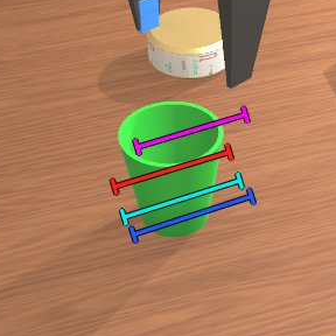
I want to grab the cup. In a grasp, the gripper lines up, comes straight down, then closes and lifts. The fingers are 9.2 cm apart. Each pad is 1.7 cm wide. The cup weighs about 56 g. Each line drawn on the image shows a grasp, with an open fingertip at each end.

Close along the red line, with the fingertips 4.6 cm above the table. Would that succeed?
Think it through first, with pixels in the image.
Open fingertips: (114, 186) and (229, 152)
Way in: clear.
The fingers overlap it by 3.4 cm from their tips.
Width at the pads: 7.2 cm
Once gripped, the pads press on it about 10° from head-on.
Weight: about 56 g
Center of mass: (173, 176), 0.2 cm horizontally from the middle of where it's gripped
The pads can hold that.
Answer: Yes
